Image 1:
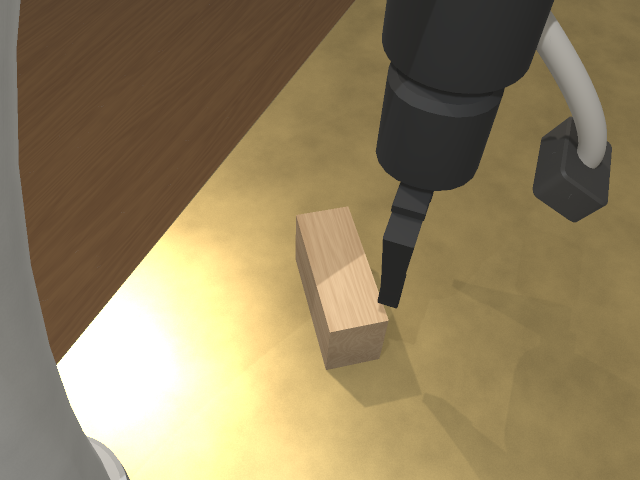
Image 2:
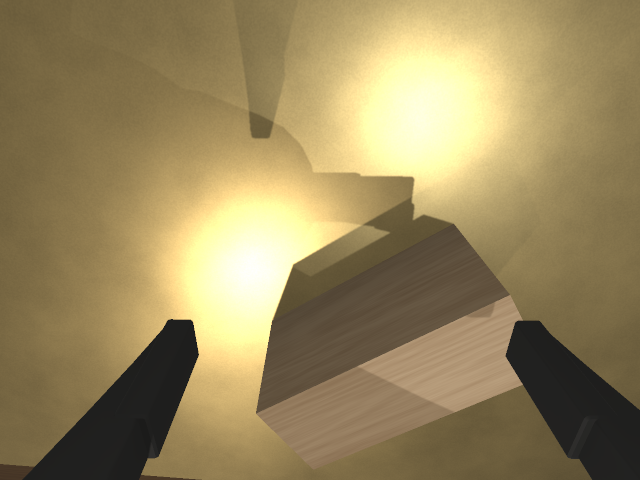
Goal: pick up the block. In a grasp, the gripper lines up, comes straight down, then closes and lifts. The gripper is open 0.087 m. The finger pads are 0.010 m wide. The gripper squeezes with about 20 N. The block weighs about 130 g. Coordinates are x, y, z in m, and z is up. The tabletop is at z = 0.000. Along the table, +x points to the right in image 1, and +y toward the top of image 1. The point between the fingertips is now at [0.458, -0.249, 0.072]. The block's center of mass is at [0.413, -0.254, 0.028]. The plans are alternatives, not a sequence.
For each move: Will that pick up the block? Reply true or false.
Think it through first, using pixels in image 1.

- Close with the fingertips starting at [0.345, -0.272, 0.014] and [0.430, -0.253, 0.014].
Open fingertips: [242, 315] and [358, 295]
Their height above the table: 0.014 m
Way in: a finger hits the block at [365, 256].
Answer: false

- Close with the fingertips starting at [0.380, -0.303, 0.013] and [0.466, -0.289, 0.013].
Open fingertips: [289, 355] and [410, 340]
Their height above the table: 0.013 m
Way in: clear.
The fingers overlap it by 0.042 m from their tips.
Width at the pads: 0.040 m
Once gripped, the pads press on it head-on.
Weight: about 130 g
Center of mass: [337, 286], 0.043 m horizontally from the middle of where it's gripped
The pads can hold that.
Answer: true

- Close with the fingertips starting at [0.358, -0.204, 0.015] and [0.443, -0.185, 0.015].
Open fingertips: [265, 239] and [371, 223]
Their height above the table: 0.015 m
Way in: clear.
Between the pads: nothing. They close 0.006 m to the side of it.
Answer: false
